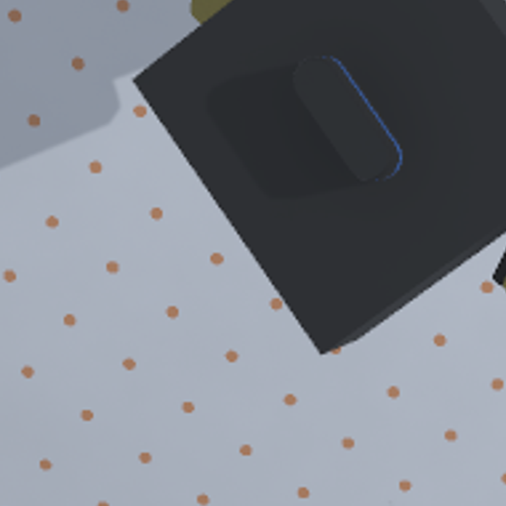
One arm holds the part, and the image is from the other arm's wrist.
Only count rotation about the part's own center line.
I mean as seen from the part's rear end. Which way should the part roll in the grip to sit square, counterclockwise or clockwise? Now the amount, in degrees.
clockwise, 16°

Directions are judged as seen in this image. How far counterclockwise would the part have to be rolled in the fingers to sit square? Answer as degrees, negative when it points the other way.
16

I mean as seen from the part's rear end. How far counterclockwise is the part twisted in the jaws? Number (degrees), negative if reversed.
16
